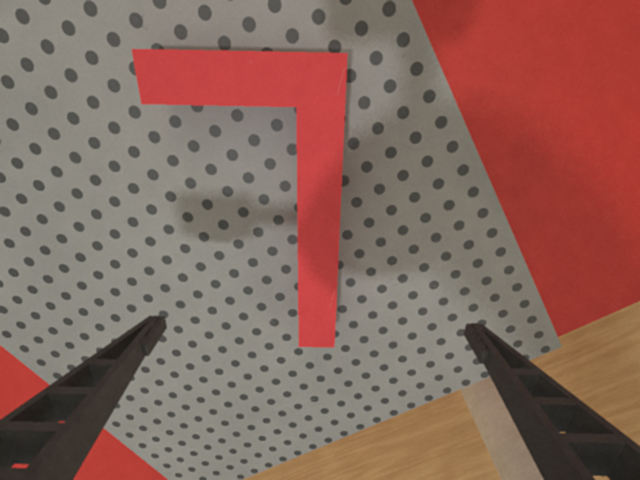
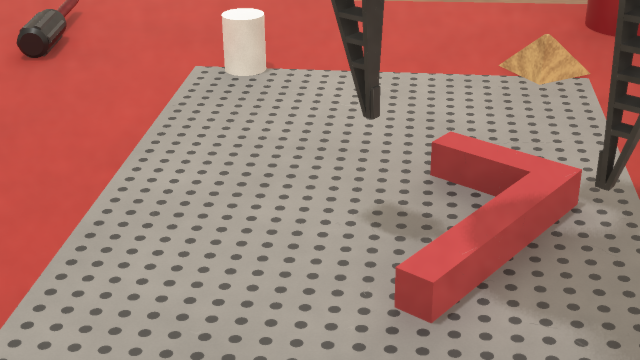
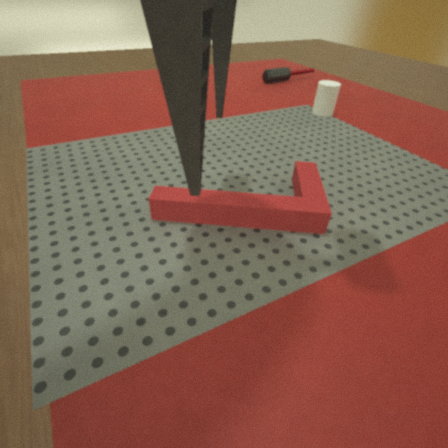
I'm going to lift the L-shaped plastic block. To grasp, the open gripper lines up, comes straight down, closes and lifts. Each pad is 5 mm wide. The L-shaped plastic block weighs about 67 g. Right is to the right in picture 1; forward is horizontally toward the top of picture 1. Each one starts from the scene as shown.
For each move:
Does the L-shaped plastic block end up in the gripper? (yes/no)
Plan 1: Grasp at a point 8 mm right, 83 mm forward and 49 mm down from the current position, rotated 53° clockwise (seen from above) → no
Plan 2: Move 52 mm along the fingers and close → yes
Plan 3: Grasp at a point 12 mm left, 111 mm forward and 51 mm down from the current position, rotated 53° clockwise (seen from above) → no
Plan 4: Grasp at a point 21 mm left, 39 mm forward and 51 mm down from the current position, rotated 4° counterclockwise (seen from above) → yes
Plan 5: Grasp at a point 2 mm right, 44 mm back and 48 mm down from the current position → yes
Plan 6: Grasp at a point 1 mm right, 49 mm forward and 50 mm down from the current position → yes
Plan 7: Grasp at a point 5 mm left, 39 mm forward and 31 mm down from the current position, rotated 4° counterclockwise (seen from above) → no
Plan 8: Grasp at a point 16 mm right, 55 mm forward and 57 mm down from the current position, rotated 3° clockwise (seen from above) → yes
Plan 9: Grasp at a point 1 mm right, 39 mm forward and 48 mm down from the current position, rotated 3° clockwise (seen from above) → yes
